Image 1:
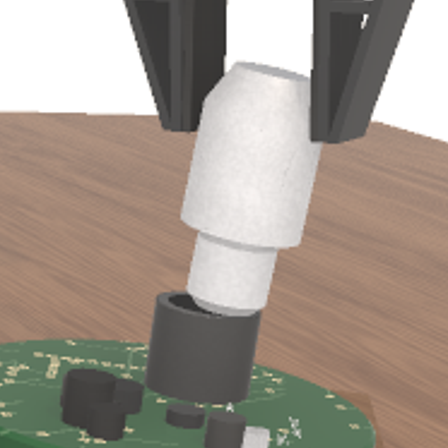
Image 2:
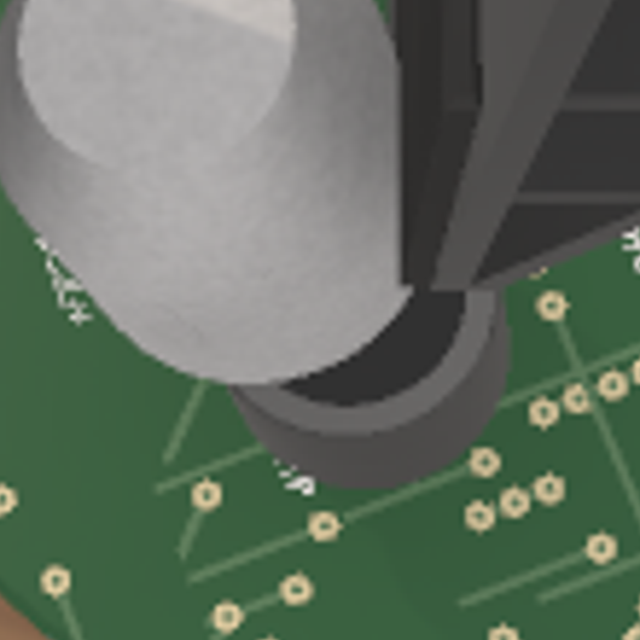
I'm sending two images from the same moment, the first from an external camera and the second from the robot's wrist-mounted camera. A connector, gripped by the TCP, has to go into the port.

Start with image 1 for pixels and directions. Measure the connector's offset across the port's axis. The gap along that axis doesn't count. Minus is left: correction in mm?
-2.5 mm
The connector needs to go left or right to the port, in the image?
Left
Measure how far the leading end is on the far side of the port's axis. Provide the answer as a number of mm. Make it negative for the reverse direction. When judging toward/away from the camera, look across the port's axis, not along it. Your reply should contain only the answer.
-2.1
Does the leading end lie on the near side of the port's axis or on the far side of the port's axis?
near side
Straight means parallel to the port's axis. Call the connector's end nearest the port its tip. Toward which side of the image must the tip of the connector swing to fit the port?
Right
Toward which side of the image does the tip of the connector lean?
Left
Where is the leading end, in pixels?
(223,307)
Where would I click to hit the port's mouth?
(209,305)
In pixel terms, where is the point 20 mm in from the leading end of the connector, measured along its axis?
(248,195)
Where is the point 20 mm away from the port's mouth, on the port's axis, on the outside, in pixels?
(226,191)
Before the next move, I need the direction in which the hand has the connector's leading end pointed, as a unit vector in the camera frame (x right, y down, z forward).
[-0.24, 0.94, 0.24]
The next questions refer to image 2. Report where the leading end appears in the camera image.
(295,270)
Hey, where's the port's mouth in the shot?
(348,290)
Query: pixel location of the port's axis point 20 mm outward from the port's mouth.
(317,195)
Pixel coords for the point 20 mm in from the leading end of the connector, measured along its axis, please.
(236,171)
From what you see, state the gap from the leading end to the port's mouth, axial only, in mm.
0.4
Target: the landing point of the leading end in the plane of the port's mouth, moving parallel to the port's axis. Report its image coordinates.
(296,272)
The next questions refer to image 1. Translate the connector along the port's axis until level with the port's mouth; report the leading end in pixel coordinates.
(223,310)
